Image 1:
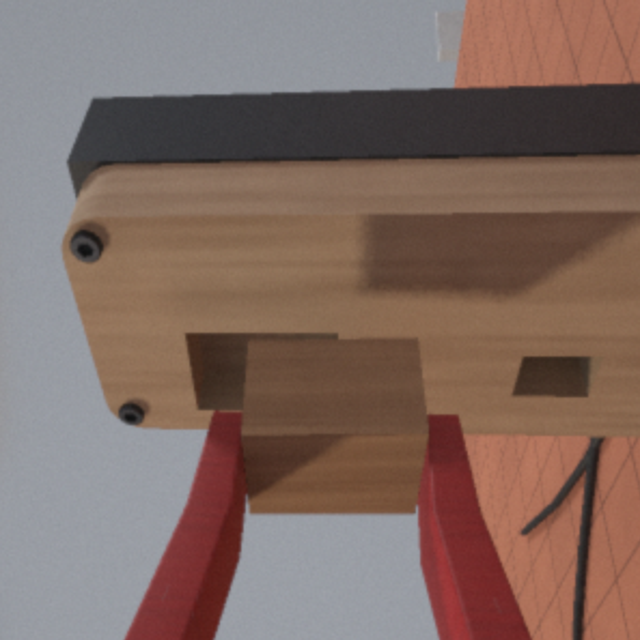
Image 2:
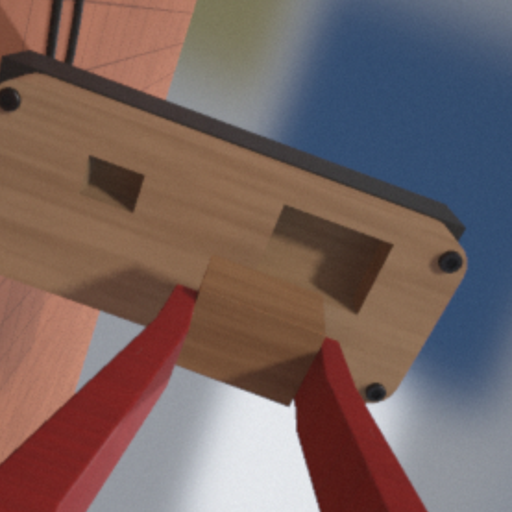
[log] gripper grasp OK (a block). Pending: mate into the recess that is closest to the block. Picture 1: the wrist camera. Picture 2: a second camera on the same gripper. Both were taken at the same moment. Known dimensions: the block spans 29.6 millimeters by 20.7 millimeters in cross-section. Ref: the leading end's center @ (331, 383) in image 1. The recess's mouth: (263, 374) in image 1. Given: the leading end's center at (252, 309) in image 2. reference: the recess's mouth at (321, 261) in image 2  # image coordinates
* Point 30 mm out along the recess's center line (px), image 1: (251, 482)
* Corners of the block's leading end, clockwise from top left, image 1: (248, 340), (418, 337), (406, 421), (255, 423)
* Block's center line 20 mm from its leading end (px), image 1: (332, 463)
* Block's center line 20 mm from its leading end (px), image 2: (247, 344)
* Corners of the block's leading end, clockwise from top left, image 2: (212, 253), (322, 295), (290, 361), (186, 322)
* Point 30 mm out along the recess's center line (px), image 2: (331, 306)
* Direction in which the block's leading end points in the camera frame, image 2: [0.16, -0.45, 0.88]
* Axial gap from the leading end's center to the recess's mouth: 1.6 cm
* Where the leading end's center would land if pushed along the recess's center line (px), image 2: (253, 285)
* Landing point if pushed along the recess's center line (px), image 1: (333, 325)
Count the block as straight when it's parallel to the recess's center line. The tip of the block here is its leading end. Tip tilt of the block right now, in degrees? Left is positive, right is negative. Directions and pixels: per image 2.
-2°
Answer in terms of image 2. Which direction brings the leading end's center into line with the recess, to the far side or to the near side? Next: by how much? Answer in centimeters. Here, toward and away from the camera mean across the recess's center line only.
Near side, 0.5 cm
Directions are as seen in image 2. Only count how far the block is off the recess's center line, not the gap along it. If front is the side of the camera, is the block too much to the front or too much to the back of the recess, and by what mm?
Too much to the back, 5 mm.
